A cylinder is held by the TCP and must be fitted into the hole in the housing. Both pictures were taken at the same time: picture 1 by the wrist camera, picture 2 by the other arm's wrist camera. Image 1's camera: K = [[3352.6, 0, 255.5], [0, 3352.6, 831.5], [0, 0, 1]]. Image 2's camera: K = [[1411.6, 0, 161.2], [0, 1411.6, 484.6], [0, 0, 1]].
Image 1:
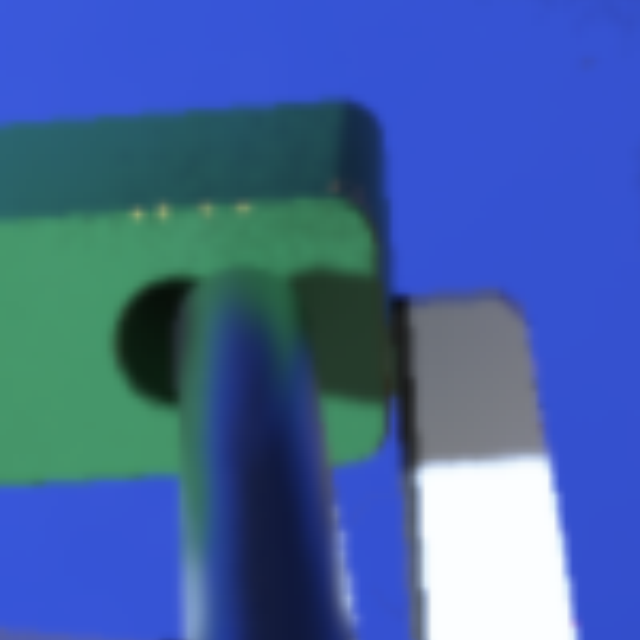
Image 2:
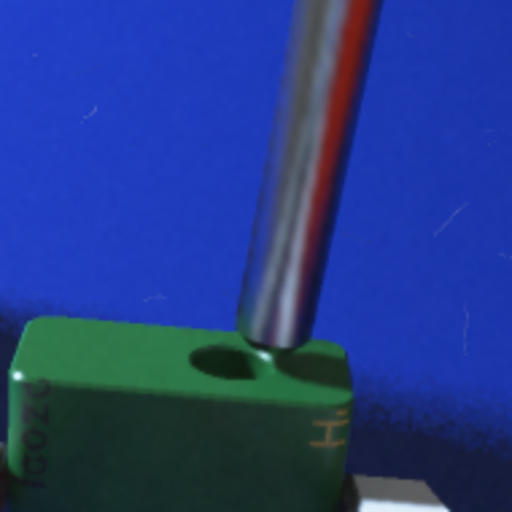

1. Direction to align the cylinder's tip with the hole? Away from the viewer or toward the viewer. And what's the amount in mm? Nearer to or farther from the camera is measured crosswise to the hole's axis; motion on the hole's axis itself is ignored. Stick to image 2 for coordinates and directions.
2 mm toward

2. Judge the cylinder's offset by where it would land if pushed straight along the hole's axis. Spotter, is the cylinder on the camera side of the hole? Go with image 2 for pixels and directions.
No

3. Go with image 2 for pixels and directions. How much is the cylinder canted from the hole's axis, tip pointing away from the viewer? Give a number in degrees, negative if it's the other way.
-1

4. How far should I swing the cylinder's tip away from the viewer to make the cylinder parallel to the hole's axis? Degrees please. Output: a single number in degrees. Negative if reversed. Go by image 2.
1

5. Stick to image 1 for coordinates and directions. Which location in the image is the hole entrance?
[186, 345]

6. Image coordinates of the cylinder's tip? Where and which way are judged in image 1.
[242, 324]

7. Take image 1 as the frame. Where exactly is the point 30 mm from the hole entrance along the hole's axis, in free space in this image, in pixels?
[147, 520]

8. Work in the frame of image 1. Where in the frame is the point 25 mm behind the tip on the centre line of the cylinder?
[254, 459]

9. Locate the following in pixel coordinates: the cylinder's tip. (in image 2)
[270, 343]

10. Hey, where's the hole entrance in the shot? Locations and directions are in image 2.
[232, 361]

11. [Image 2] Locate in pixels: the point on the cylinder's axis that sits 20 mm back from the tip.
[309, 144]

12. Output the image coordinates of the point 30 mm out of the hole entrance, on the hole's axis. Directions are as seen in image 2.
[265, 49]

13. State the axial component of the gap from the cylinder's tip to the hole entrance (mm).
2

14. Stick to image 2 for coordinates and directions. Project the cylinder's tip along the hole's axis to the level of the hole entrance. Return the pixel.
[268, 358]

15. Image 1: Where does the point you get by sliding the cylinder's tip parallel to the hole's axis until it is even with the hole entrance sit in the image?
[244, 316]

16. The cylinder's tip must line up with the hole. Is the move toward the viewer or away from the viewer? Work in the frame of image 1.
Away

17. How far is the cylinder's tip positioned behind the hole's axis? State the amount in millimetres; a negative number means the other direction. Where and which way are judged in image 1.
-2

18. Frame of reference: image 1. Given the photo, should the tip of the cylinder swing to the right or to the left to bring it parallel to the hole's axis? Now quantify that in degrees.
4° right

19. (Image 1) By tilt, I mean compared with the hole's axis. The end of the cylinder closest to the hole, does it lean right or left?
It leans left.
